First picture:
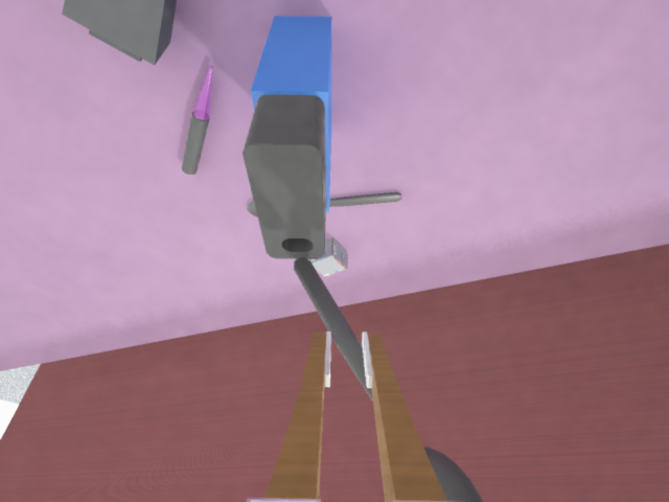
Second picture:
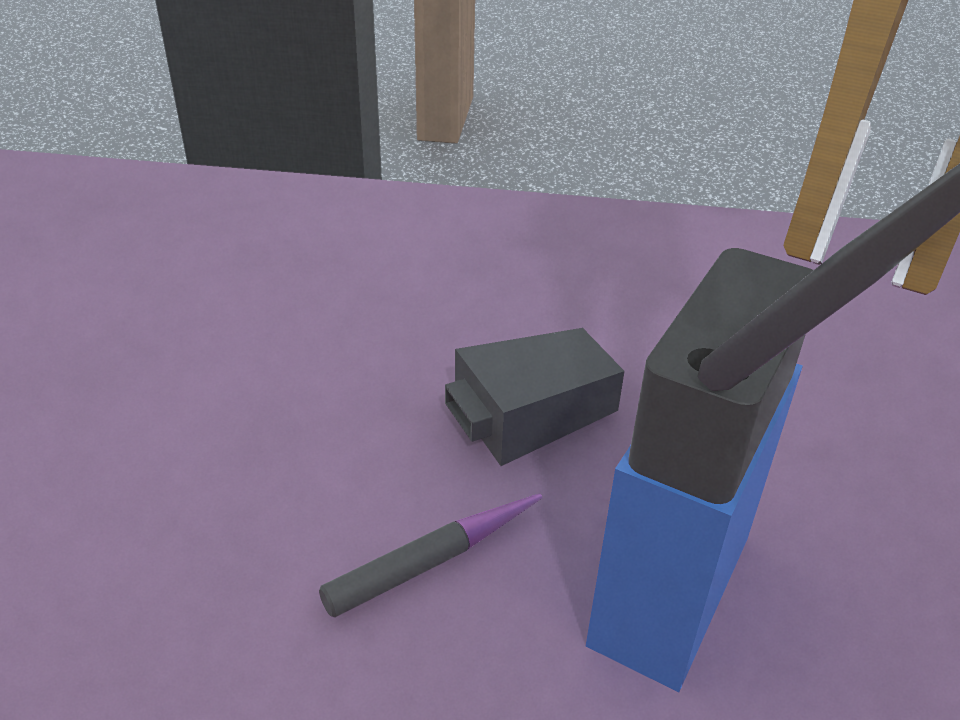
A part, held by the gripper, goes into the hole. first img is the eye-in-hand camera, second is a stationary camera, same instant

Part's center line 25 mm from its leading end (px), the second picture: (774, 329)
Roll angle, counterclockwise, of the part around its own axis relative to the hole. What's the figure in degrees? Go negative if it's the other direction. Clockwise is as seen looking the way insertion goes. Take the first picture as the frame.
0
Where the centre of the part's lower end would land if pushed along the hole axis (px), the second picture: (705, 386)
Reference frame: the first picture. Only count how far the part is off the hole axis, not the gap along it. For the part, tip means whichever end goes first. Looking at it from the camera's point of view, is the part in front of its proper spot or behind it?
behind
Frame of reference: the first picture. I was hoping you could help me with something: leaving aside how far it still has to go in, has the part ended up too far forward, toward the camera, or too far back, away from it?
back
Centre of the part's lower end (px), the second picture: (707, 381)
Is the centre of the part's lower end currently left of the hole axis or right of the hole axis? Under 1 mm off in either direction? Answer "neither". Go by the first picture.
Right
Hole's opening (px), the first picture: (297, 245)
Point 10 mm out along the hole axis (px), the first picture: (296, 261)
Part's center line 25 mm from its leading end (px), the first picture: (320, 297)
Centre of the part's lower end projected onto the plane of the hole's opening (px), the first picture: (299, 257)
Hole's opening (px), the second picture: (718, 364)
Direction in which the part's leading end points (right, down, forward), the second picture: [-0.43, 0.49, 0.76]
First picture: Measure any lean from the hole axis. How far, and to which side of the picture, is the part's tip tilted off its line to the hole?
30° to the left
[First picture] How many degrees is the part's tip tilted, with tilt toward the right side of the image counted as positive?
-30°
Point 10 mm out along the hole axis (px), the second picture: (726, 333)
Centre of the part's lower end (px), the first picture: (299, 260)
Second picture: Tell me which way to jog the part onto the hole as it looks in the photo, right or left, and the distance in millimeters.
Right, 1.8 millimeters
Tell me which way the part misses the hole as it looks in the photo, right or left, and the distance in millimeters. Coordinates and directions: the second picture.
Left, 1.8 millimeters
